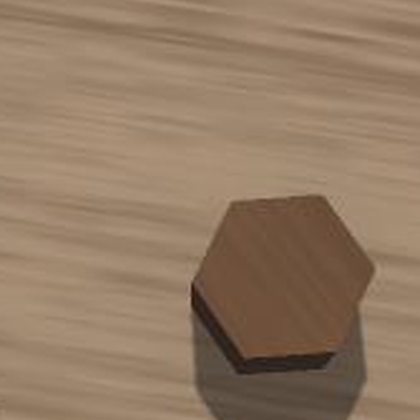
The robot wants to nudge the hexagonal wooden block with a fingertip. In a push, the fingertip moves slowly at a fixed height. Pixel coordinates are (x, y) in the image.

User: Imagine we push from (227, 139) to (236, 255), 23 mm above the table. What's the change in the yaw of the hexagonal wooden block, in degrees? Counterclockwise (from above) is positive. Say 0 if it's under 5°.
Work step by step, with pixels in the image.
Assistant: In the image, it goes mostly down.
The center of mass is at (278, 288).
The push's line passes left of the center of mass.
Pushing down, left of the center of mass, turns it counterclockwise.
Answer: 19
